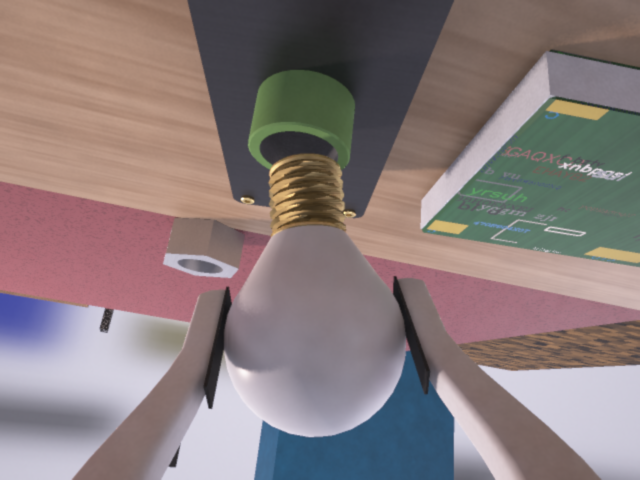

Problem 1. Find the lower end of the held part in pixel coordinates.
(305, 170)
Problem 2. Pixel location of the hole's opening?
(298, 154)
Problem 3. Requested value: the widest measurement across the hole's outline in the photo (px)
79
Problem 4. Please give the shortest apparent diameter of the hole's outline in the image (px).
41
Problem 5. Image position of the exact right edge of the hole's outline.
(337, 160)
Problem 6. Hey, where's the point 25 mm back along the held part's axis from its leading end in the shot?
(311, 275)
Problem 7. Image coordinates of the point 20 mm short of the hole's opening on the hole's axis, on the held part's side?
(287, 234)
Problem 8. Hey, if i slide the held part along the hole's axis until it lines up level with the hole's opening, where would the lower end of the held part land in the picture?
(306, 159)
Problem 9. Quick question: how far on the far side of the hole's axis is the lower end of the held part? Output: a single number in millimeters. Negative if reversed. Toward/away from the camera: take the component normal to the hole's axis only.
+2
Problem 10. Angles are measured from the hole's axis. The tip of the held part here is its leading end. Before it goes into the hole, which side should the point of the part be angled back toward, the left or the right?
It should be angled back toward the right.
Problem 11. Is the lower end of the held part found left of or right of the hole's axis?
right
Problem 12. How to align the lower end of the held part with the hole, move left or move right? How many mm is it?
2 mm left
